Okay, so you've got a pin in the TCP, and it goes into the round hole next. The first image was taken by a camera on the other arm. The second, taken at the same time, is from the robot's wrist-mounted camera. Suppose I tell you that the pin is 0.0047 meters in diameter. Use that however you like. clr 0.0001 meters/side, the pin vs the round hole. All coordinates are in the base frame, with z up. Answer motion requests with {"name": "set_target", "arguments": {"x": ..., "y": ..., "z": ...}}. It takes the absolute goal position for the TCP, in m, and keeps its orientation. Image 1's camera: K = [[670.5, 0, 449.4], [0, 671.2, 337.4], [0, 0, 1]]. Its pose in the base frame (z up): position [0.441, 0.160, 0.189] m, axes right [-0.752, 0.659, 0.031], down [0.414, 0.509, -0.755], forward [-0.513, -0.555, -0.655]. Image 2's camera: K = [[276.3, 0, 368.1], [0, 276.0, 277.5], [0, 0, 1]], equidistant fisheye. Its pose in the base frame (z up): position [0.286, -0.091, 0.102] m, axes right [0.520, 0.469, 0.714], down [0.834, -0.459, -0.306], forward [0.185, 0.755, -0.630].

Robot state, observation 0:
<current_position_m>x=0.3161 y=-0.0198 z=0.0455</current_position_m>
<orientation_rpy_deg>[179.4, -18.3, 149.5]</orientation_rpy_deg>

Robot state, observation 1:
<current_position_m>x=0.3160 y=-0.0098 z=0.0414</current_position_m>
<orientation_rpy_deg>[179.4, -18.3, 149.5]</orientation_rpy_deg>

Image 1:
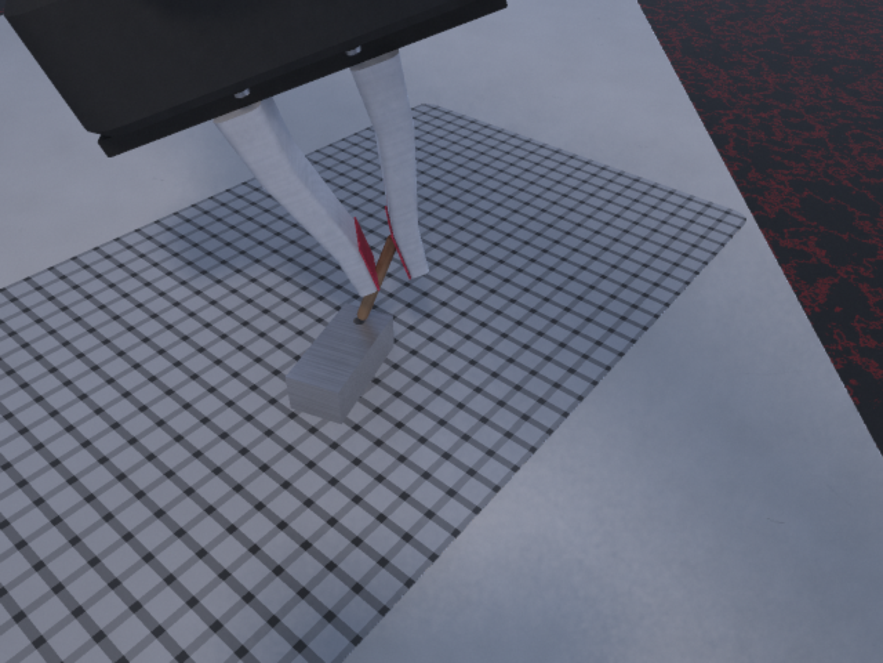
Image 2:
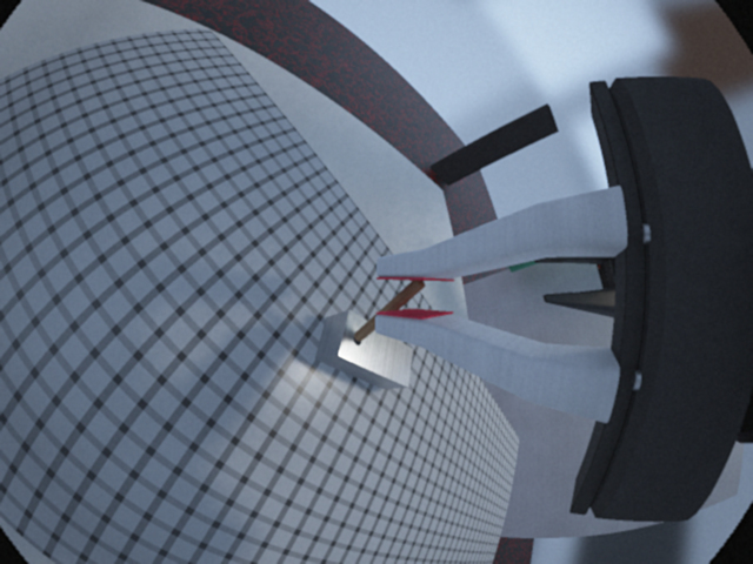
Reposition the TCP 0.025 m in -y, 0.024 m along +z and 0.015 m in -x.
{"name": "set_target", "arguments": {"x": 0.3010, "y": -0.0348, "z": 0.0654}}
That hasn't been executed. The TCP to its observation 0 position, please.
{"name": "set_target", "arguments": {"x": 0.3161, "y": -0.0198, "z": 0.0455}}
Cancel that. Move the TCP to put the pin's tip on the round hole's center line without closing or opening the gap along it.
{"name": "set_target", "arguments": {"x": 0.3171, "y": -0.0096, "z": 0.0414}}
